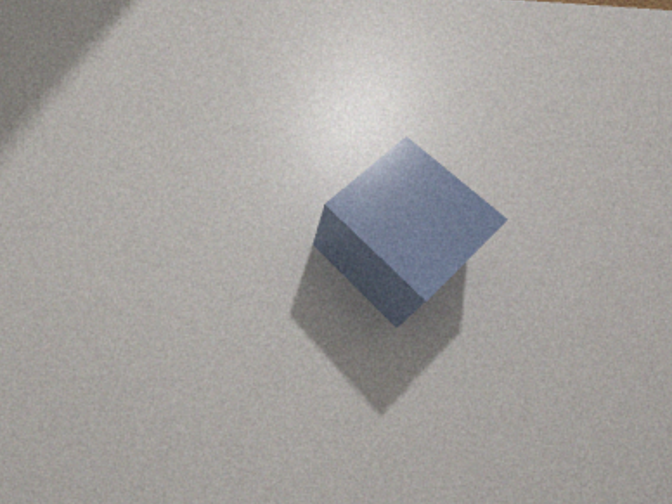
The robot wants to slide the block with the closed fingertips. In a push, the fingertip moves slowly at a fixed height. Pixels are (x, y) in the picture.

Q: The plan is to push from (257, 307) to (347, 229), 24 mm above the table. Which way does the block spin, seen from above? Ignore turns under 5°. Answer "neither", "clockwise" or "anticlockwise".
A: clockwise
